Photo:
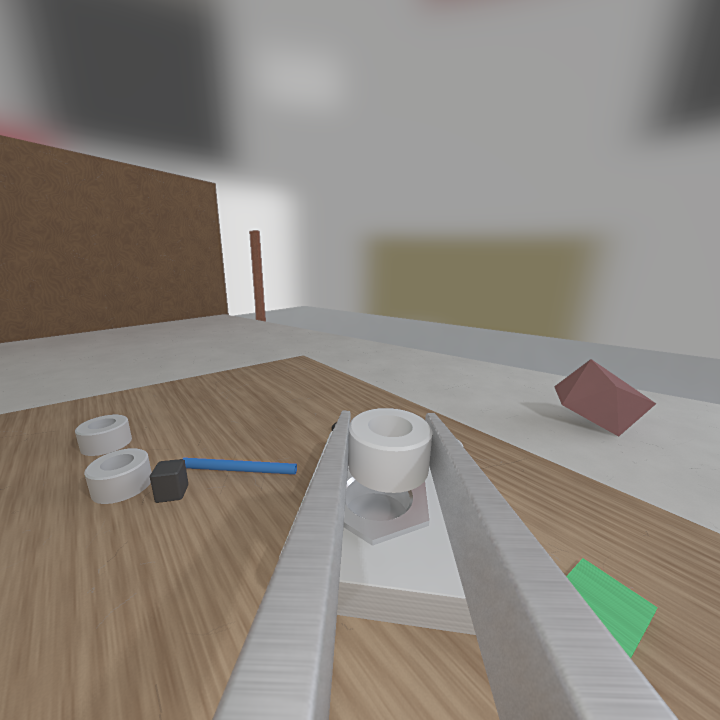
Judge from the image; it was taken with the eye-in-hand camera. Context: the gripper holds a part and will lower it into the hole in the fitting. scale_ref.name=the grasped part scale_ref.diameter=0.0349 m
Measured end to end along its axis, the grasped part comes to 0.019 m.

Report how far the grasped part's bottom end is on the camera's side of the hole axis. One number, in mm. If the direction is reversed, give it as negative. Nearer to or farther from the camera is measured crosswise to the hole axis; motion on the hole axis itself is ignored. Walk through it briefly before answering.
Leading end at (388, 465), hole at (377, 493)
Gap along the axis ≈ 44.2 mm
Pushed straight in, it lands at (383, 544)
Its miss has a component of 49.8 px closer to the camera
Scale that way ≈ 1.43 px/mm
Offset = 49.8 / 1.43 = 34.8 mm
Answer: +34.8
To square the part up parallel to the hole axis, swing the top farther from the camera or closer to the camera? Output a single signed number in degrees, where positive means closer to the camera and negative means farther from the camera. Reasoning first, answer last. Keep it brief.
If it were straight, the part would be seen about 55° from end-on
It's seen about 55° from end-on
Its top leans 55 - 55 = 0°
Answer: 0
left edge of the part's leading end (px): (348, 462)
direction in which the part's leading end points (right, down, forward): [-0.02, 0.96, 0.29]
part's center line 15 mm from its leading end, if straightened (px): (389, 434)
